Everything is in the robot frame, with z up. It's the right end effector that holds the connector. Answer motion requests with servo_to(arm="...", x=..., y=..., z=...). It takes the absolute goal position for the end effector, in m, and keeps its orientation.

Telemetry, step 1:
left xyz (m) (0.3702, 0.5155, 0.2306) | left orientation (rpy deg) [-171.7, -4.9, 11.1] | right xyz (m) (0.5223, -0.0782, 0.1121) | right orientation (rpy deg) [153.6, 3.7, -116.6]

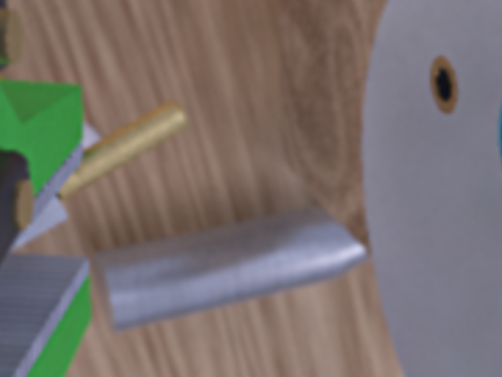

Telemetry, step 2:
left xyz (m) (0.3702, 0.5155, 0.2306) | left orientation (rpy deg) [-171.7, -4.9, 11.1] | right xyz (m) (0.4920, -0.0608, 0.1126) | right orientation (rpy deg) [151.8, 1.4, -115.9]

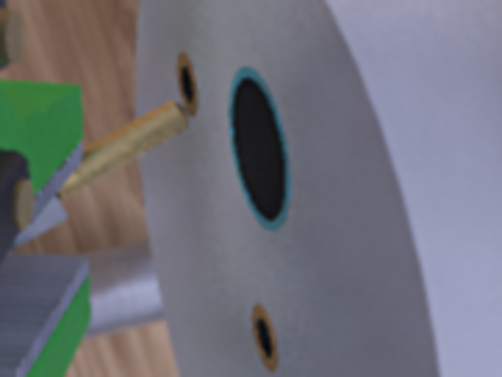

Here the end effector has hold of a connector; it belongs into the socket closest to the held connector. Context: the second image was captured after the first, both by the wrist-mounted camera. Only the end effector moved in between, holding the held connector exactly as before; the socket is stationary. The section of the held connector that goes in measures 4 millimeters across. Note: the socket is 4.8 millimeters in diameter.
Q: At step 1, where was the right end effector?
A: (0.5223, -0.0782, 0.1121)
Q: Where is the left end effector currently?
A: (0.3702, 0.5155, 0.2306)
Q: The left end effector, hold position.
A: servo_to(arm="left", x=0.3702, y=0.5155, z=0.2306)
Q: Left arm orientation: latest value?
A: [-171.7, -4.9, 11.1]
